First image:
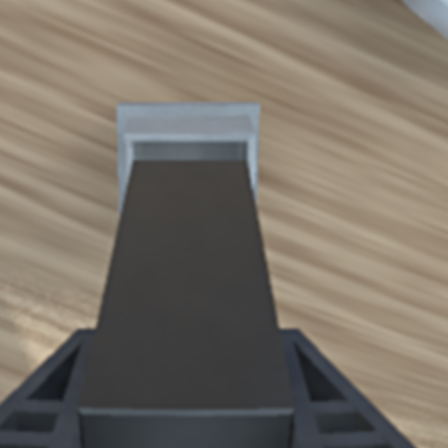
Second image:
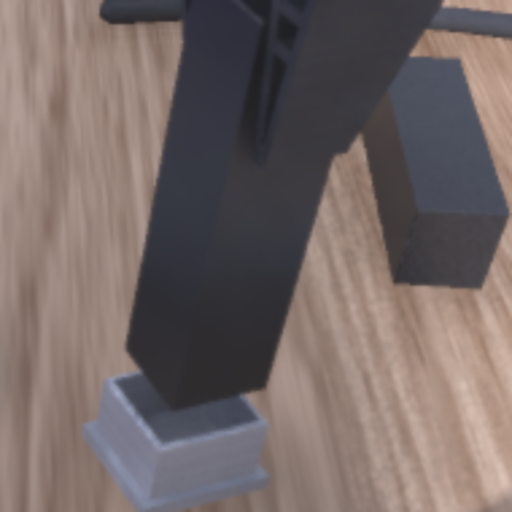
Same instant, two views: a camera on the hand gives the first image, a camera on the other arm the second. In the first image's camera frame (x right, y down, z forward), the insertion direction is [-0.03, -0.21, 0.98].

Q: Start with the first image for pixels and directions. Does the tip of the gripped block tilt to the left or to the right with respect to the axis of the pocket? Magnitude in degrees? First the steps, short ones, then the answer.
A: Tip at [190, 212]
50 mm back along its center line: [188, 364]
If it were straight, that would be at [200, 363]
The difference has a component of 12.2 px to the left
At about 8.36 px/mm, that's 12.2 / 8.36 = 1.5 mm
Its rear end leans asin(1.5 / 50) = 2° that way, so its tip points to the right
Answer: Right, 2 degrees
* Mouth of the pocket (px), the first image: [189, 196]
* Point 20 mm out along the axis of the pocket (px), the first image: [192, 239]
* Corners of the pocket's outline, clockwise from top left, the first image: [131, 141], [248, 140], [246, 247], [133, 248]
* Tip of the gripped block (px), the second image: [193, 370]
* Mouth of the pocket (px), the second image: [185, 399]
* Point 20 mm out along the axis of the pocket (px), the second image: [203, 314]
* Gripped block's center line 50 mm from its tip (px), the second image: [251, 130]
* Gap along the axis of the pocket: 7.1 mm
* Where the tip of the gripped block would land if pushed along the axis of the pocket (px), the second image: [187, 399]
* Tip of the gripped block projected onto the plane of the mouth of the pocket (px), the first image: [189, 198]
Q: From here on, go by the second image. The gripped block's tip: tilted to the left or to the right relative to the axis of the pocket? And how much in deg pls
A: Left, 1 degree
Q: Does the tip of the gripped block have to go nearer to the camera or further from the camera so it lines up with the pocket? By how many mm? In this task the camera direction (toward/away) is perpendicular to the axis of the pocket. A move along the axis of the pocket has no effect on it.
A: Nearer, 0.1 mm
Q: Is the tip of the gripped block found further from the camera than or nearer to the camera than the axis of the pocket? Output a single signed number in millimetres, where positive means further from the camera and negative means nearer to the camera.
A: 0.1
